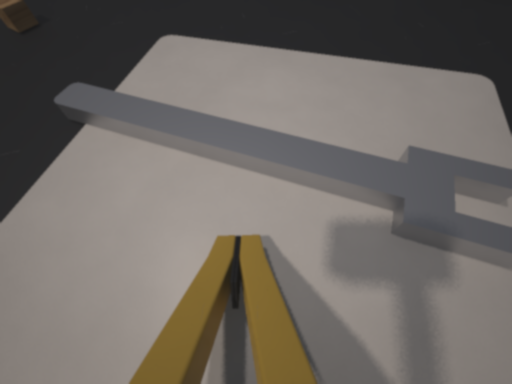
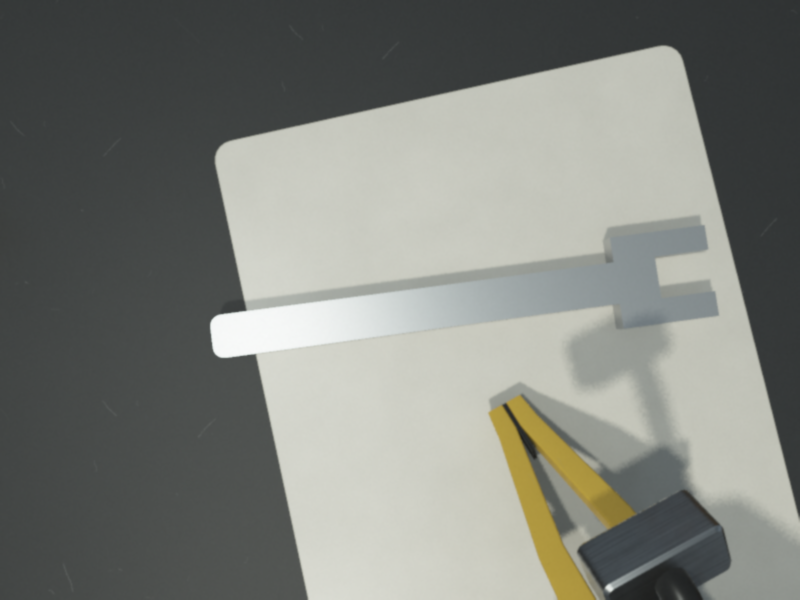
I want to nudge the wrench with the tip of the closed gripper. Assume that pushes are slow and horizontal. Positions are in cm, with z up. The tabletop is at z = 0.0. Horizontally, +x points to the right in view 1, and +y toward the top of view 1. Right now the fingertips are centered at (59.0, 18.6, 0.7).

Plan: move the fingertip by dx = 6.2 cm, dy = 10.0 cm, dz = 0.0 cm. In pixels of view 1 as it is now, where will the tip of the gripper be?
(331, 110)

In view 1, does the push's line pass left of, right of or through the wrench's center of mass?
Right of it

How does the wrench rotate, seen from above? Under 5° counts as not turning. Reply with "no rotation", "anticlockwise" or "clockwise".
anticlockwise
